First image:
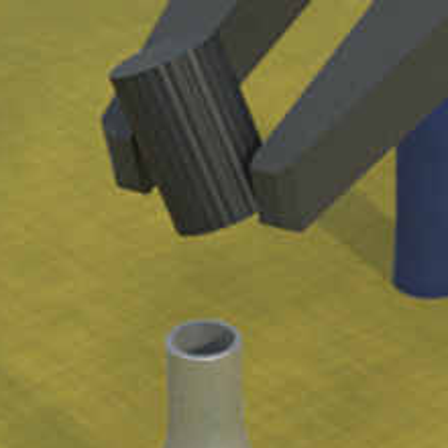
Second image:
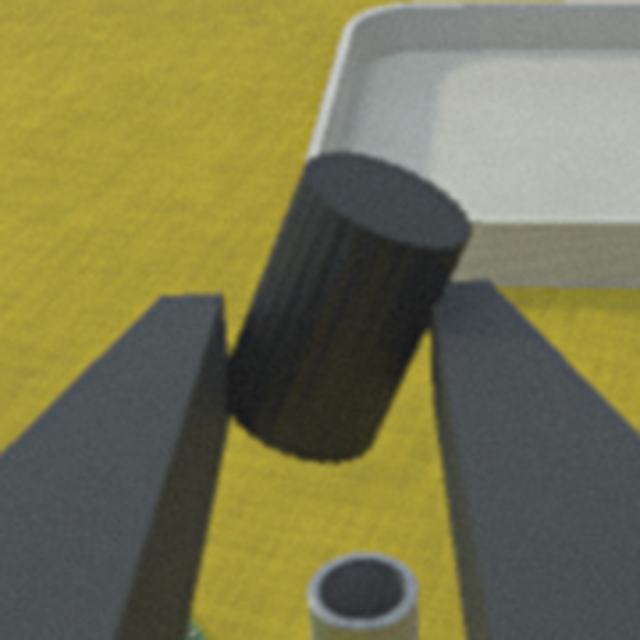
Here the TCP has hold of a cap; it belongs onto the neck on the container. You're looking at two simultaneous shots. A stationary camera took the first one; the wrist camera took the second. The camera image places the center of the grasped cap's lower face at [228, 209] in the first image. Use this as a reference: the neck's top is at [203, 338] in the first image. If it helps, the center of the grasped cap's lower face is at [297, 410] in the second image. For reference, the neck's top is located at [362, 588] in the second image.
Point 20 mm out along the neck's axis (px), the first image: [199, 226]
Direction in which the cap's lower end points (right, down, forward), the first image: [0.40, 0.83, 0.38]
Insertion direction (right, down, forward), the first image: [0.05, 0.80, 0.60]
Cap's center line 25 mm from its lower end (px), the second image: [387, 201]
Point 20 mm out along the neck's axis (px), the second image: [353, 444]
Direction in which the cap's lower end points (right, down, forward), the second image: [-0.37, 0.81, 0.46]
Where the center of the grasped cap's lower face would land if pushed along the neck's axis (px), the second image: [313, 588]
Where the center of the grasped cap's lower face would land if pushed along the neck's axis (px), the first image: [231, 348]
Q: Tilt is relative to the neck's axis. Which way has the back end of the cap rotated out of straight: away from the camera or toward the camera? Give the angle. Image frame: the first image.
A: Away from the camera, 11.3°
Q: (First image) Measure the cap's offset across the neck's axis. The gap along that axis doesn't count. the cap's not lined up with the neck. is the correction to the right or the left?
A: to the left
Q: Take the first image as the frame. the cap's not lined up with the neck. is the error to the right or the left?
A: to the right
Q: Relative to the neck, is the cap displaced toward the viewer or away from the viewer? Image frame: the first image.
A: Toward the viewer
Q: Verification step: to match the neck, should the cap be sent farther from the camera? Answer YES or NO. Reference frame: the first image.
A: YES
